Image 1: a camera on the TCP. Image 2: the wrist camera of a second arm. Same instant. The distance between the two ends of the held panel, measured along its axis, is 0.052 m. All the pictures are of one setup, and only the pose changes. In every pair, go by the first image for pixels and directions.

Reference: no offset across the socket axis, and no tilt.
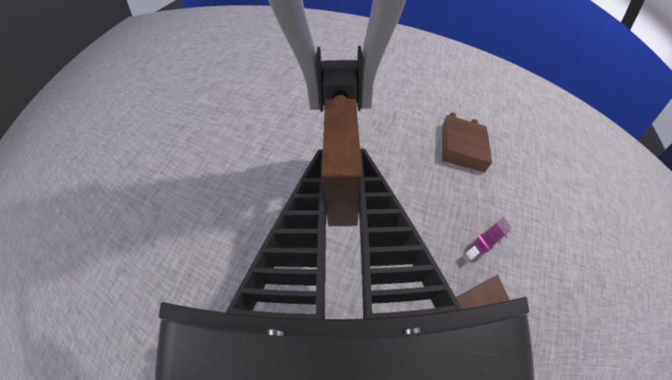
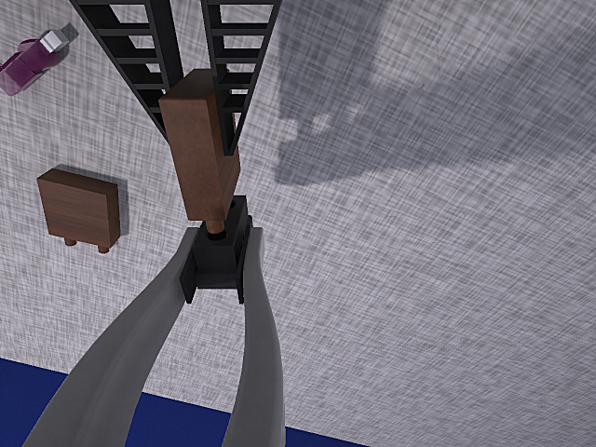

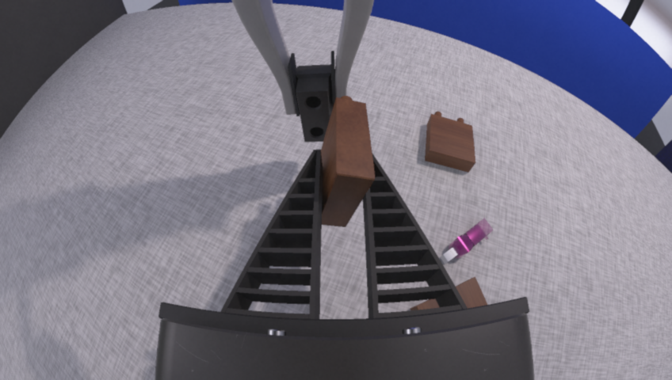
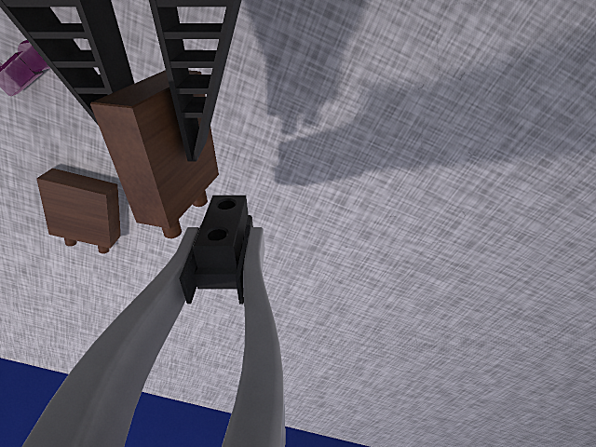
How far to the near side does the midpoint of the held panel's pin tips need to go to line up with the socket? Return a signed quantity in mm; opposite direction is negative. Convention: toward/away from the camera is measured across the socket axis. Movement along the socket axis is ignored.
-4
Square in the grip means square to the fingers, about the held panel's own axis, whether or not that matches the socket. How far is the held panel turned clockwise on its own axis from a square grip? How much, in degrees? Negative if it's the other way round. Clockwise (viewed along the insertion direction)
14.9
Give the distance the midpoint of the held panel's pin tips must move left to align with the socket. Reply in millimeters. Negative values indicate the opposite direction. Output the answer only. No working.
13
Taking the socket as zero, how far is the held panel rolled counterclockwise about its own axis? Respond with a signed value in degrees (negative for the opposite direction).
-14.9
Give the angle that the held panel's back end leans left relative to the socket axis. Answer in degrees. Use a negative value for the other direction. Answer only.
0.2
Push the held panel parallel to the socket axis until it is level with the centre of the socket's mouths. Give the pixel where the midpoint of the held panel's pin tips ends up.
(340, 113)

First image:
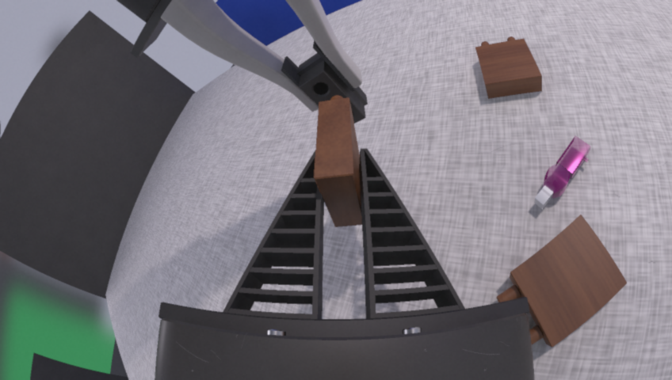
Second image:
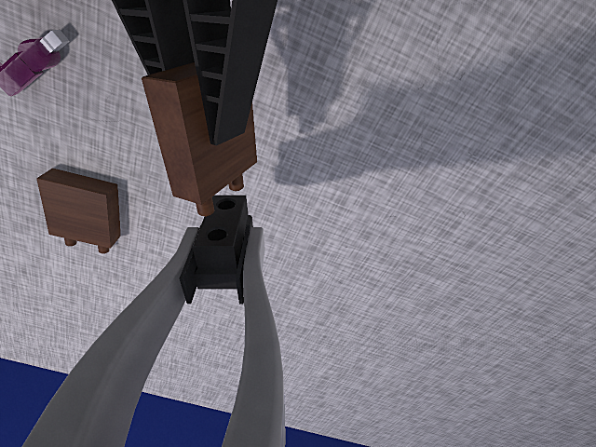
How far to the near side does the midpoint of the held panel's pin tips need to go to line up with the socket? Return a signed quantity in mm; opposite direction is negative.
5
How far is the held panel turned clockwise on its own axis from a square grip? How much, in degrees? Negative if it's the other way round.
-8.8
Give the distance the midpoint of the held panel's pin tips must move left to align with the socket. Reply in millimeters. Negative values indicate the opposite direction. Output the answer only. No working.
4
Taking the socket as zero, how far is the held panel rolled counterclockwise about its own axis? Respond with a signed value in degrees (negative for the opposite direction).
-25.9
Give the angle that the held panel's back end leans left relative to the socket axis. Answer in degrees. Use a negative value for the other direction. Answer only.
0.0
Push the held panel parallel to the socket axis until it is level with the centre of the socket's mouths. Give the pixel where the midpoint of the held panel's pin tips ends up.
(340, 110)

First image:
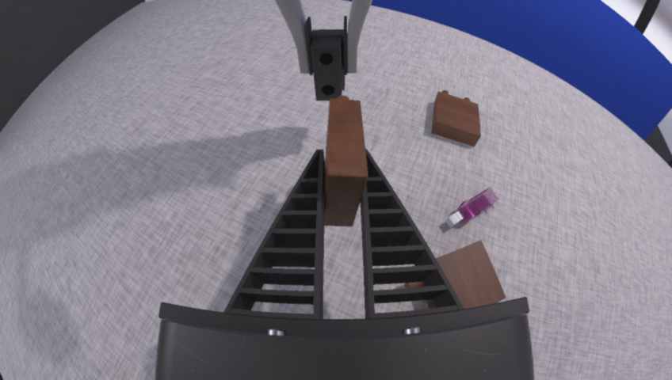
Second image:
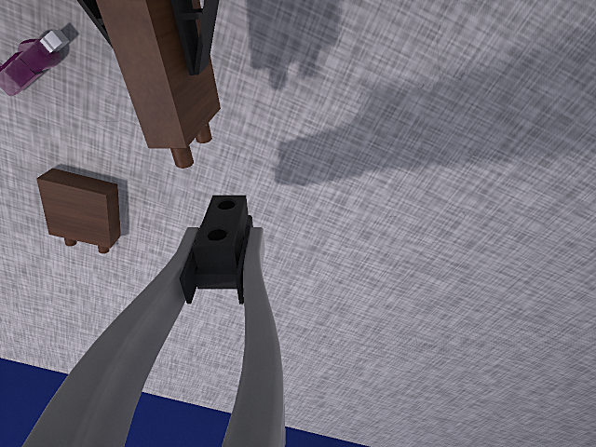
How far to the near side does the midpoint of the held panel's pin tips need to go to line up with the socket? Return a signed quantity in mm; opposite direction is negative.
7
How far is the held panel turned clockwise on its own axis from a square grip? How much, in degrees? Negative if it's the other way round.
6.3
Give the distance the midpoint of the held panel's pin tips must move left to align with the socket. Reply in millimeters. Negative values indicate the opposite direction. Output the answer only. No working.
9
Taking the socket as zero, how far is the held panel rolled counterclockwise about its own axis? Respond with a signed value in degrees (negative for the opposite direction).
-6.3
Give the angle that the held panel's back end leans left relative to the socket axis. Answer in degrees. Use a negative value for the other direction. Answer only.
-2.8
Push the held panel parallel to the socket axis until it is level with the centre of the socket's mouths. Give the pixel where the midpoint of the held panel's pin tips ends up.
(342, 87)

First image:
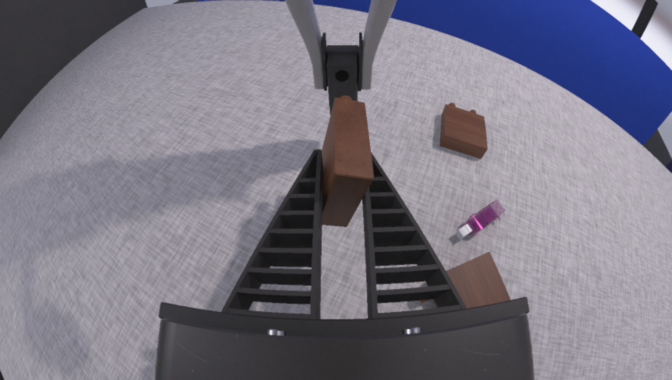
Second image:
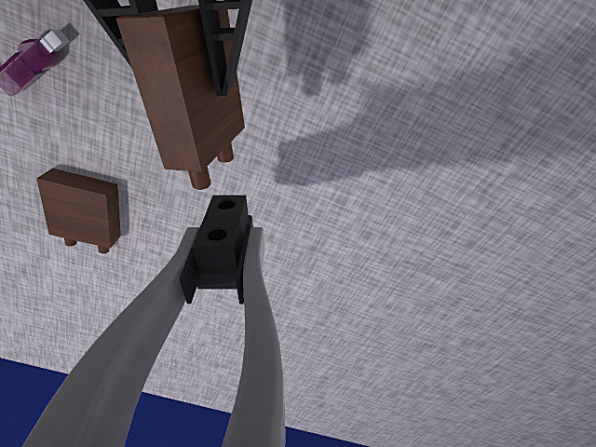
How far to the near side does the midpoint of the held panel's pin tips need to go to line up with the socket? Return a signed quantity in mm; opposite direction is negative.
0
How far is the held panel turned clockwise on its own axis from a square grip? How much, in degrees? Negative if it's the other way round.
13.3
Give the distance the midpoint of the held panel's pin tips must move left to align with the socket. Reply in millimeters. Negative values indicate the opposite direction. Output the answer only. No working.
0
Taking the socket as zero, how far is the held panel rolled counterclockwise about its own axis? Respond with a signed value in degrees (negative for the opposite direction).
-13.3
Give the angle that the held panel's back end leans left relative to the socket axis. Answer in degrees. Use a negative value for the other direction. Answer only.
-2.7
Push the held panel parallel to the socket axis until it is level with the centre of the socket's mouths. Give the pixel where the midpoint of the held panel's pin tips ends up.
(341, 92)
